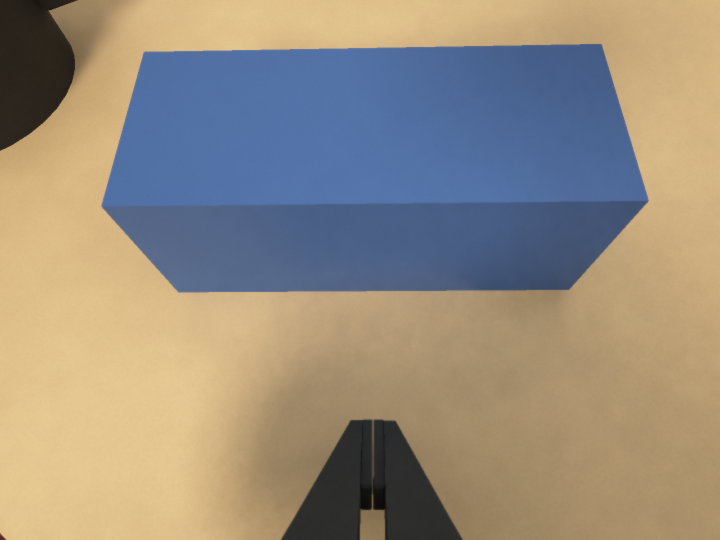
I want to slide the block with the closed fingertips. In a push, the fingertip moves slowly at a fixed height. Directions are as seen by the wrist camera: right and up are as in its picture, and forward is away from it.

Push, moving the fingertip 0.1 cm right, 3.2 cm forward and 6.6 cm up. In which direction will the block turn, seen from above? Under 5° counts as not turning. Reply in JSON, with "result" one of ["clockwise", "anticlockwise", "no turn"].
{"result": "no turn"}
